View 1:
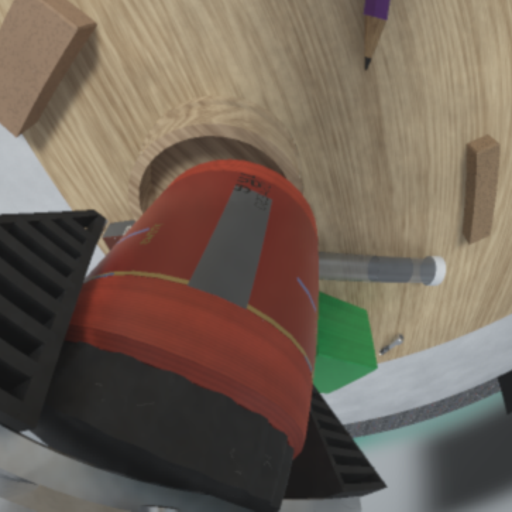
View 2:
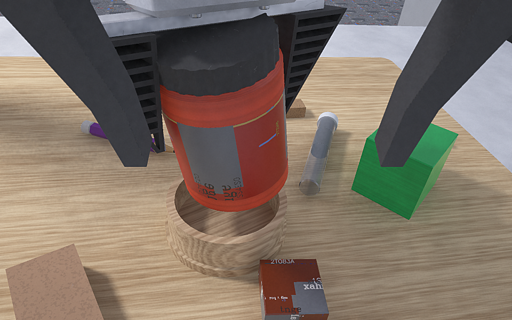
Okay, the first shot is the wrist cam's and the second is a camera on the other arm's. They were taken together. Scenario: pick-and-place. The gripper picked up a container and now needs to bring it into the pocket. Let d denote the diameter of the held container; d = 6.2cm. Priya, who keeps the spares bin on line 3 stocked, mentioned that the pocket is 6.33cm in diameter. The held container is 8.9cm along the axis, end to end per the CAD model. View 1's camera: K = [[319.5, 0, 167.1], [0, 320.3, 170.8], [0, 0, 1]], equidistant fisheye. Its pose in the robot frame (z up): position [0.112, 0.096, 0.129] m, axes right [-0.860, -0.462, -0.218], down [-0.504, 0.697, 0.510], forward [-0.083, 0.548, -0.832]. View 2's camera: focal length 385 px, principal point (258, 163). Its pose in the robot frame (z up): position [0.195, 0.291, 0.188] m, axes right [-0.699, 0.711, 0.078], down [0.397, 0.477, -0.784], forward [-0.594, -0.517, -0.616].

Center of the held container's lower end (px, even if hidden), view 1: (234, 235)
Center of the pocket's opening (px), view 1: (214, 207)
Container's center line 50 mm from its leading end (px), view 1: (192, 339)
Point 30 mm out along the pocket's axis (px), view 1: (204, 262)
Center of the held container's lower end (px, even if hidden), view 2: (237, 172)
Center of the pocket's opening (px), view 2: (227, 197)
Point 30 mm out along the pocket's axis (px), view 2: (229, 157)
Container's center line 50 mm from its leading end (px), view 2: (224, 106)
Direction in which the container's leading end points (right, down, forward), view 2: [0.09, 0.70, 0.71]
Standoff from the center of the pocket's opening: 1.25 cm
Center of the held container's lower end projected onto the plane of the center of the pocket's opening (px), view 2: (236, 188)
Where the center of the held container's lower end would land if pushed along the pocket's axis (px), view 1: (236, 214)

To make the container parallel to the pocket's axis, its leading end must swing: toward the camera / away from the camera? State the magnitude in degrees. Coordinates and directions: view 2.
Toward, 7°

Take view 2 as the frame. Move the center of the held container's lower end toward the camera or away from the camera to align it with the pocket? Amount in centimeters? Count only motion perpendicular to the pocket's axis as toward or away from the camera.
Toward, 0.82 cm

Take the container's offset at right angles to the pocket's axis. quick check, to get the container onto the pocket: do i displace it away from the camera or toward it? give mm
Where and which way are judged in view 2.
toward the camera, 8.2 mm

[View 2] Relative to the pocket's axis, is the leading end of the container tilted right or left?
Right

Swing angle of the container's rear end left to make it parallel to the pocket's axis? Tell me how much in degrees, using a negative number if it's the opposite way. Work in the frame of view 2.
-10
